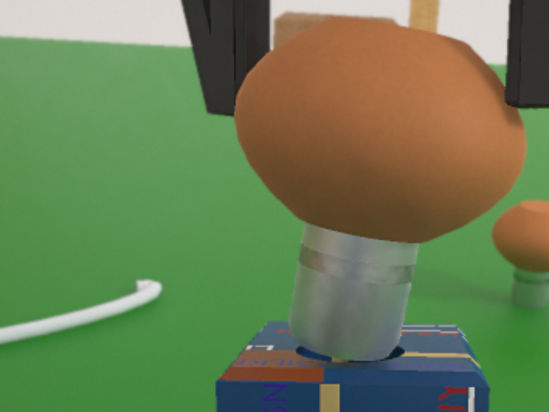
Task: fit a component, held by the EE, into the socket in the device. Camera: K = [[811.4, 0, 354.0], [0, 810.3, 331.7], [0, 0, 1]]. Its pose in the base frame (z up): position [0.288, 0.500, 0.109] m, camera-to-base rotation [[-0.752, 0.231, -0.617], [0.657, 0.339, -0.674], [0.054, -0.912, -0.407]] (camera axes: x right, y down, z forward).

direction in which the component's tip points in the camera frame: [-0.18, 0.95, 0.26]
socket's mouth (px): (350, 350)

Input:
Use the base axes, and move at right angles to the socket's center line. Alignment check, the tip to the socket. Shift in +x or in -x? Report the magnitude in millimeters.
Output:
4.5 mm -x

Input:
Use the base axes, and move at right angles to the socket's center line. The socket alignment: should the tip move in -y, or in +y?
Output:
-y

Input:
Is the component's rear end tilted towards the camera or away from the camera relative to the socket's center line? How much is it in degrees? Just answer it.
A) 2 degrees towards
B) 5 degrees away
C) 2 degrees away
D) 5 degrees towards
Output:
D

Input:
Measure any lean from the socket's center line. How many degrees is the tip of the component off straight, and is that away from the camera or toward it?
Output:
5°, away from the camera
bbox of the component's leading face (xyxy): [293, 328, 388, 361]

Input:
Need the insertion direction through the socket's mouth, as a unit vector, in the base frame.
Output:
[0.12, 0.20, -0.97]

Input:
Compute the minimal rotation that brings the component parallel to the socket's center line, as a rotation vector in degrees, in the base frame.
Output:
[10, 4, 2]

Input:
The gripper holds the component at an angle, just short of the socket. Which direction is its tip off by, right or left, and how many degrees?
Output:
Left, 10 degrees
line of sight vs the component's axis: 74 degrees
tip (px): (341, 344)
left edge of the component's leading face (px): (293, 336)
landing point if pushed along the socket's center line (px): (341, 359)

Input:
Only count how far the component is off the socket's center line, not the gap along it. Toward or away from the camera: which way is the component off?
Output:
Toward the camera

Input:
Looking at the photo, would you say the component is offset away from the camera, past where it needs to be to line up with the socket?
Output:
No
